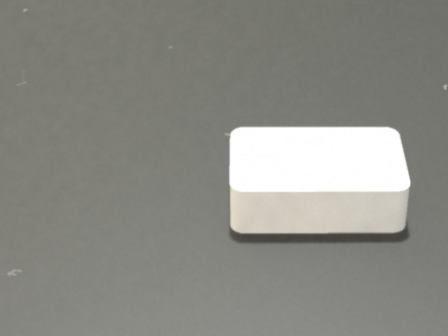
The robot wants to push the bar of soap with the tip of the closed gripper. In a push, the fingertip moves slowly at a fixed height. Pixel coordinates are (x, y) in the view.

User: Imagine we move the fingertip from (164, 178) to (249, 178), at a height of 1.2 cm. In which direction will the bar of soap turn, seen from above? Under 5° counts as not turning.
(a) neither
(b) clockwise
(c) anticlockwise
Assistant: a
